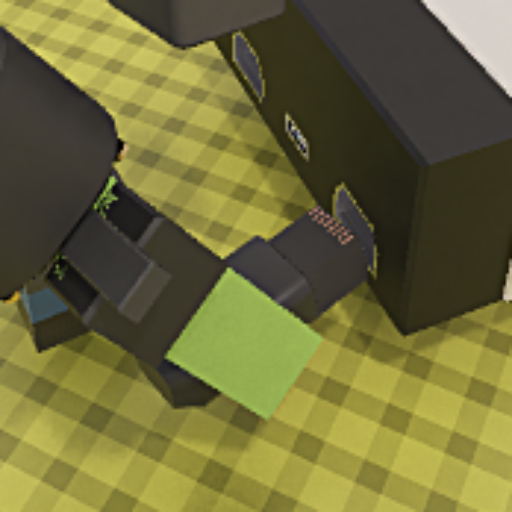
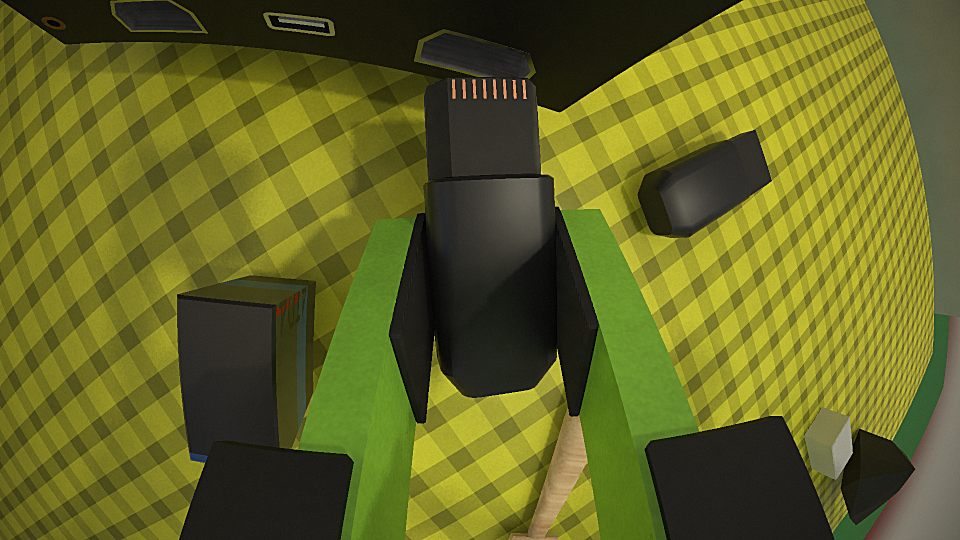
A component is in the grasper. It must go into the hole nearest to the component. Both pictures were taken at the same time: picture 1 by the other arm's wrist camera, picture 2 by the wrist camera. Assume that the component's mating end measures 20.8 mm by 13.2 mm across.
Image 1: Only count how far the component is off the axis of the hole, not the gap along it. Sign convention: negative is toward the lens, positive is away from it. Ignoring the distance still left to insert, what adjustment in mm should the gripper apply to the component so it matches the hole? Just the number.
1.2
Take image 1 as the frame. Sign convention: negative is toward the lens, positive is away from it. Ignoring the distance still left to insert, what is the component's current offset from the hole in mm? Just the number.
-1.2
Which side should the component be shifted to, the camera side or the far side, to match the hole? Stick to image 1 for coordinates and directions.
The far side, 1.2 mm.
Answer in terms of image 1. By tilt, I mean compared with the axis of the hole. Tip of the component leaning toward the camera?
No
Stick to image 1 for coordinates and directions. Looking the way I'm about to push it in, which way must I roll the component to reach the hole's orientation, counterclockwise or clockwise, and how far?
Clockwise, 2°.
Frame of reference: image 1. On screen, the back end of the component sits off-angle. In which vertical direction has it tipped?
Down
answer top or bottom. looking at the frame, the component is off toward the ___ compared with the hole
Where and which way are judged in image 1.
bottom
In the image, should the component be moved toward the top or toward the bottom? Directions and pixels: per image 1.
Top
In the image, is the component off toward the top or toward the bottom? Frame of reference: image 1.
Bottom
